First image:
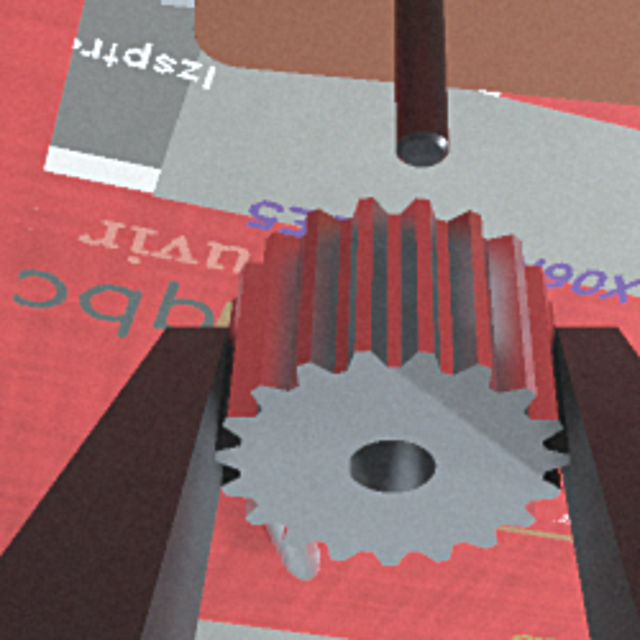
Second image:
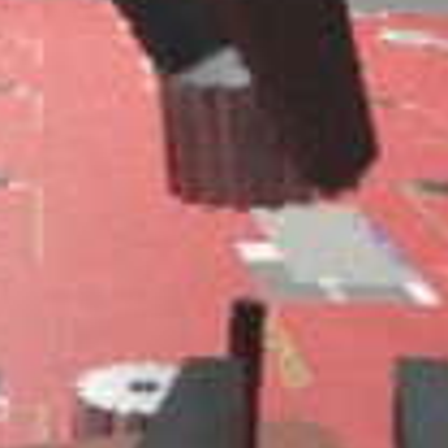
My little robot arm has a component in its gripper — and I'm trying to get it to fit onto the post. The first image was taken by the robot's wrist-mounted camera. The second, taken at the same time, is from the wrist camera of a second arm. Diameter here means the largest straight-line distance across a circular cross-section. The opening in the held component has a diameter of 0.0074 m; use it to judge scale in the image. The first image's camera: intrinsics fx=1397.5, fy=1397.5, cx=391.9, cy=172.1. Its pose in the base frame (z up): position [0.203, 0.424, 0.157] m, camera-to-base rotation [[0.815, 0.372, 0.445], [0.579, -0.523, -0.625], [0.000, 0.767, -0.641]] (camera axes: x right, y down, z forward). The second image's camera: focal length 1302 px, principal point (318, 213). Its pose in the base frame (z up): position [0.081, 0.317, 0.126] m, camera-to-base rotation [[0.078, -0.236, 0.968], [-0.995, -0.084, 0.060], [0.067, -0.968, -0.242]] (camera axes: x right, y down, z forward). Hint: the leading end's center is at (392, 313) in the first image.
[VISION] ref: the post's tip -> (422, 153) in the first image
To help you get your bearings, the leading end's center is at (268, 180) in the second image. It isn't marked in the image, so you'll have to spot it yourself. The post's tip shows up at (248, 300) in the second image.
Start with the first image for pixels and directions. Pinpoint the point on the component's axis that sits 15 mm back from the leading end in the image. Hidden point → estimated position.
(392, 444)
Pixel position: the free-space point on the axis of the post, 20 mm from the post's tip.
(425, 318)
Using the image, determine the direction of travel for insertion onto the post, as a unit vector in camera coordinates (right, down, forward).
[0.00, -0.77, 0.64]
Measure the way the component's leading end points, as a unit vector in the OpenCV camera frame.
[0.00, -0.67, 0.74]
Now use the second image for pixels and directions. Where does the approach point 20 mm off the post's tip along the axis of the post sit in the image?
(256, 170)
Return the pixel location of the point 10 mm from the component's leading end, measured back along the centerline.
(263, 113)
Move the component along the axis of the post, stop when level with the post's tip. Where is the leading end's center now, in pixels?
(260, 306)
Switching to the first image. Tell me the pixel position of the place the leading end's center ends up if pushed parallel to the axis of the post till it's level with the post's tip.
(392, 156)
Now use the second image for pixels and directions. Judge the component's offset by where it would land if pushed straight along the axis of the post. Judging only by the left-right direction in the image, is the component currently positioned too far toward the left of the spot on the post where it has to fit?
No
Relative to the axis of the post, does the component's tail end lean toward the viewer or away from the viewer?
toward
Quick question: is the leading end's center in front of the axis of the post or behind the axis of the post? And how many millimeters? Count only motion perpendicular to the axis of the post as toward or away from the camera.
in front, 2 mm
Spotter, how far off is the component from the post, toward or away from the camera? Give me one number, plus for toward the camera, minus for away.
+2 mm
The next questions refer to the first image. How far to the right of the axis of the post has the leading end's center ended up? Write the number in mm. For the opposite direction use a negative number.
-3
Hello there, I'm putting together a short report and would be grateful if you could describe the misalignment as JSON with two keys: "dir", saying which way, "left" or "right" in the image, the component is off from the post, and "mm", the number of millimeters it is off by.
{"dir": "left", "mm": 3}
